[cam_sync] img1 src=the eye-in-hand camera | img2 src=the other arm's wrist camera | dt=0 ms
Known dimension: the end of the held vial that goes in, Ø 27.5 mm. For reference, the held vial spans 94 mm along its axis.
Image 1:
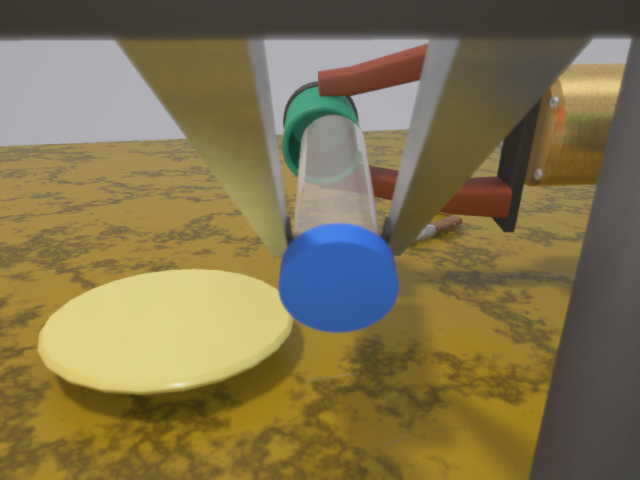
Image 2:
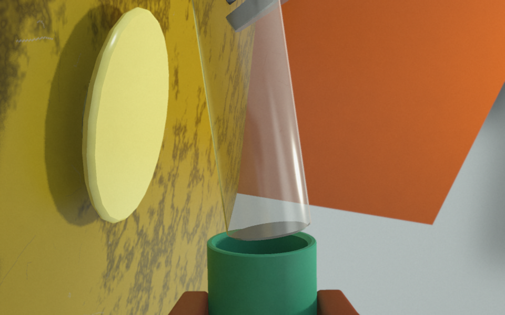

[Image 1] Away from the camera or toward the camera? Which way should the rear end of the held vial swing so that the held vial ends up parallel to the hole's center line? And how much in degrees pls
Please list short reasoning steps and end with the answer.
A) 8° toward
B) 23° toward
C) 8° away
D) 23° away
If it were straight, the held vial would be seen about 17° from end-on
It's seen about 25° from end-on
Its rear end leans 25 - 17 = 8° away from the camera, so its leading end points toward the camera
Answer: A
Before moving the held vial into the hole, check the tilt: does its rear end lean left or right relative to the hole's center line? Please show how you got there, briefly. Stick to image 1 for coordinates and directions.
Leading end at (332, 144)
50 mm back along its center line: (335, 206)
If it were straight, that would be at (339, 189)
The difference has a component of 6.0 px left
At about 2.91 px/mm, that's 6.0 / 2.91 = 2.1 mm
Its rear end leans asin(2.1 / 50) = 2° that way, so its leading end points right
Answer: Left
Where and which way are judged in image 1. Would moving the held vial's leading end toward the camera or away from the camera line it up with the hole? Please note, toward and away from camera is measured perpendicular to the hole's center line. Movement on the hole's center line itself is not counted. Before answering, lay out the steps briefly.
Image 1: leading end at (332, 144), hole at (322, 147)
Image 2: leading end at (269, 230), hole at (261, 239)
Let g be the gap along the axis, d the offset away from image 1's camera, and s the offset to the right in image 1
s ≈ 4.4 mm
In image 1 it looks -0.8 mm out along the axis: 0.3 g + 0.95 d - 0.03 s = -0.8
In image 2 it looks 3.0 mm out along the axis: 0.97 g - 0.03 d - 0.25 s = 3.0
Solving: g = 4.2 mm, d = -2.0 mm
Answer: Away
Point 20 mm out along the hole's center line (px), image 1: (324, 162)
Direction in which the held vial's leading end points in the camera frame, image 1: [0.01, -0.58, 0.82]
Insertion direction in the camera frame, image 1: [-0.02, -0.46, 0.89]
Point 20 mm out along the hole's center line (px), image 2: (260, 180)
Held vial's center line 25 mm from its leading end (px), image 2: (258, 153)
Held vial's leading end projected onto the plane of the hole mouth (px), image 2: (269, 243)
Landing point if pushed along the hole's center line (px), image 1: (332, 141)
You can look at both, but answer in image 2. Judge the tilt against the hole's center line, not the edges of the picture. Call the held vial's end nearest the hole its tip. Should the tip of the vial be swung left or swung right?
It should be swung left.
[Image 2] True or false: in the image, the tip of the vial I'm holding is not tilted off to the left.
True
